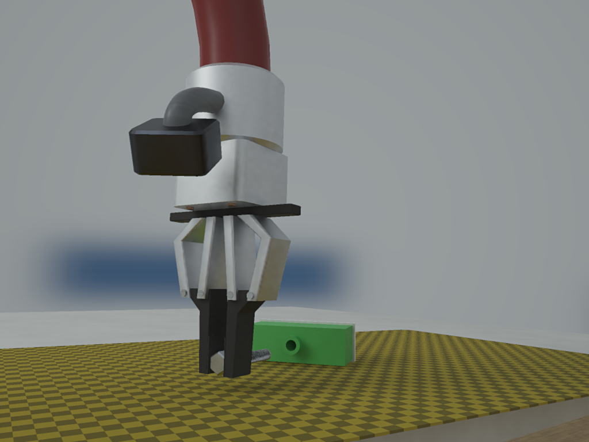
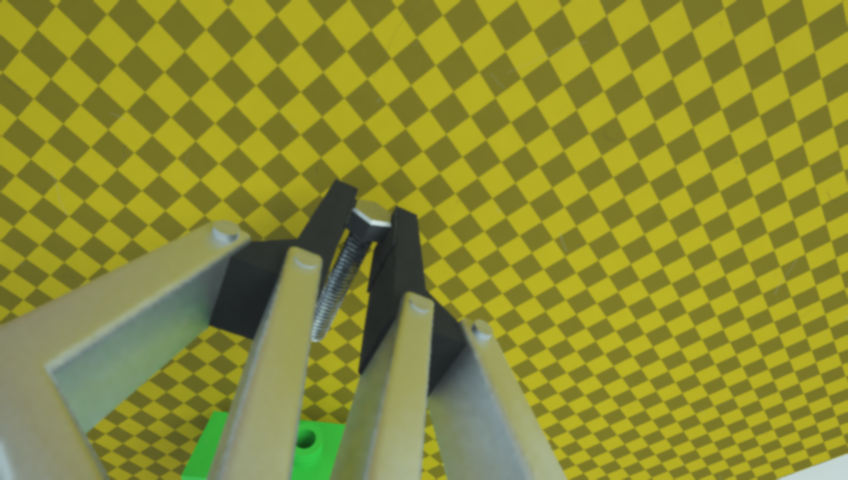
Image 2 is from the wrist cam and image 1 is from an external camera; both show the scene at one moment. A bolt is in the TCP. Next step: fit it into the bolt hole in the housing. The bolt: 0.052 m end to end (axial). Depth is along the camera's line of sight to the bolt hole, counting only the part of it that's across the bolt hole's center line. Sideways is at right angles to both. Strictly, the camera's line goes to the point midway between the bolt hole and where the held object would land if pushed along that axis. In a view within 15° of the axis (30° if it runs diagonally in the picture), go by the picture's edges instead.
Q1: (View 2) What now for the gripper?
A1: Tilt the bolt's tail end 16° left and 3° away from the camera, pivoting on its leading end. Shift the bolt 0.8 mm away from the camera. Then push it straight in.
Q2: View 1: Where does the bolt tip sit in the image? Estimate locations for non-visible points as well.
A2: (266, 354)
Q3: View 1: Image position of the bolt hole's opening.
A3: (290, 345)
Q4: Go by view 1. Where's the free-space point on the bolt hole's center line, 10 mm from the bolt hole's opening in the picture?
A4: (287, 347)
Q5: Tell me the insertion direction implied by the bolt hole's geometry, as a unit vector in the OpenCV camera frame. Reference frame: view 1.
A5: [0.28, 0.12, 0.95]
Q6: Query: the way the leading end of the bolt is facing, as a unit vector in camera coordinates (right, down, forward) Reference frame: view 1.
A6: [0.53, 0.12, 0.84]
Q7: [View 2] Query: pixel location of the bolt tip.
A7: (313, 333)
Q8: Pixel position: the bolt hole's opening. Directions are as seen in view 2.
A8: (305, 438)
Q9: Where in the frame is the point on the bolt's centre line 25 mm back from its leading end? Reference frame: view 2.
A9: (340, 279)
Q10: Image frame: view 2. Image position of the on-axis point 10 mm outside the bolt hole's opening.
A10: (306, 423)
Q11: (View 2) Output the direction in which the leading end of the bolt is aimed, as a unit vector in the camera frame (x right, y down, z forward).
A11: [-0.45, 0.78, 0.43]
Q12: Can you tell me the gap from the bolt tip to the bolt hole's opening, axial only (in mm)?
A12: 58.5
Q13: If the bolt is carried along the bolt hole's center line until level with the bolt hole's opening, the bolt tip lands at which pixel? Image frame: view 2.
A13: (304, 440)
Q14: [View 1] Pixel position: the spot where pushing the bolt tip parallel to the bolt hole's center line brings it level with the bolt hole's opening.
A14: (290, 344)
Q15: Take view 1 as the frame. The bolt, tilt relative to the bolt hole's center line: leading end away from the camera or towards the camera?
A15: towards
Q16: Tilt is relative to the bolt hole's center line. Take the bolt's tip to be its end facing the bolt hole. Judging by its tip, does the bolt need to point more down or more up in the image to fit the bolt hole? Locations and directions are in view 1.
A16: up
